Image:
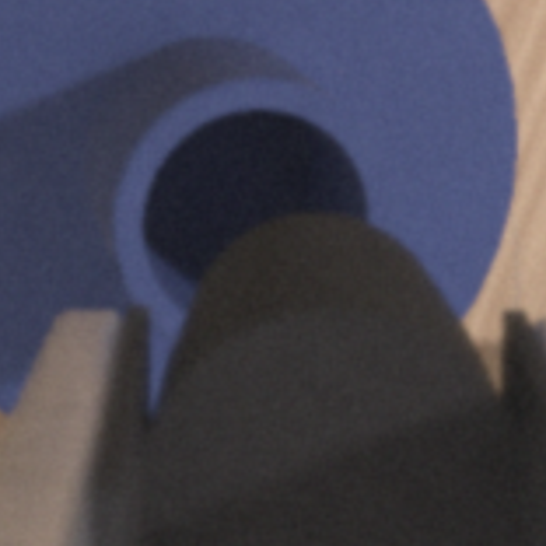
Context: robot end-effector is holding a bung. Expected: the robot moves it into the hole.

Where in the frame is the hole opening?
[256, 222]
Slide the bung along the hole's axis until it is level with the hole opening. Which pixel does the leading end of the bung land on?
[220, 203]
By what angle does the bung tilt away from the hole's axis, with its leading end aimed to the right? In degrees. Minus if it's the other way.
9
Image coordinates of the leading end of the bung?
[317, 340]
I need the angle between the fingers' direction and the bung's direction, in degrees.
0 degrees
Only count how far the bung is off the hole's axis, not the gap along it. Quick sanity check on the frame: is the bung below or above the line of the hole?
Above
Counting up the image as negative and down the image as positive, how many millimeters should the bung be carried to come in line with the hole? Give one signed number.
+1.9 mm
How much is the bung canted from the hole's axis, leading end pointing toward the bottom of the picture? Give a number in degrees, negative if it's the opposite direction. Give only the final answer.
-2
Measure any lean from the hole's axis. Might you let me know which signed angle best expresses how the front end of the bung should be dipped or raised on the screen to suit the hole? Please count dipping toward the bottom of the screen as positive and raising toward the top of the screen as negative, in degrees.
+2°
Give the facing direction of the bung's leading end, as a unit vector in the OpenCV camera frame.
[0.02, -0.11, 0.99]
